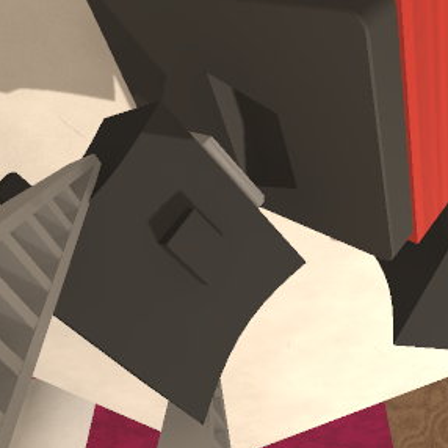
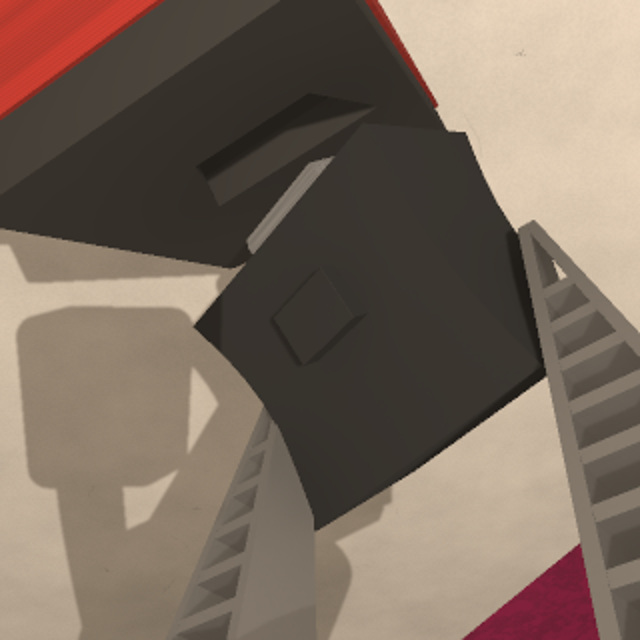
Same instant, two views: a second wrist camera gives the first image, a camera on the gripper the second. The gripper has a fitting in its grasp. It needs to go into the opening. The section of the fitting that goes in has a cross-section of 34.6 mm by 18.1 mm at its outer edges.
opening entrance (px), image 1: [256, 143]
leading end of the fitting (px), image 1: [220, 168]
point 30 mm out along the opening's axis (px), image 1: [178, 216]
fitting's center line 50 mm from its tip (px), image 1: [92, 331]
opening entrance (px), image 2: [275, 145]
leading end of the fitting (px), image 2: [307, 201]
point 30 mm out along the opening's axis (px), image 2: [344, 282]
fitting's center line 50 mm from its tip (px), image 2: [457, 420]
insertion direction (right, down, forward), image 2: [-0.44, -0.88, 0.17]
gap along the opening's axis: 12 mm
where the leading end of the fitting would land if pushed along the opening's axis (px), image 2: [280, 148]
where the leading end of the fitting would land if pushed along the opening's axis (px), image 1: [250, 141]

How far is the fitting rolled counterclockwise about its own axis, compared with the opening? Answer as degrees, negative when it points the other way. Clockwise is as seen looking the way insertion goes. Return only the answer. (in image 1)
+22

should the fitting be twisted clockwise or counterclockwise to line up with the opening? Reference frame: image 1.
clockwise

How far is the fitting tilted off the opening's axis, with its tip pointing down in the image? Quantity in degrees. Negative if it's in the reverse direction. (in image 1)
-9

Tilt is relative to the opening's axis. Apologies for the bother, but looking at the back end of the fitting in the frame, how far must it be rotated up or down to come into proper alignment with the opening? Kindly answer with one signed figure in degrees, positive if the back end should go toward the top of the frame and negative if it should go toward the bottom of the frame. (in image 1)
+9°

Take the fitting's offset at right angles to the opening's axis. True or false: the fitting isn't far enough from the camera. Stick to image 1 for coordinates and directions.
False

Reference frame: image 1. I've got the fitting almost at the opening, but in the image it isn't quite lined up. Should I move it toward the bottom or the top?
bottom
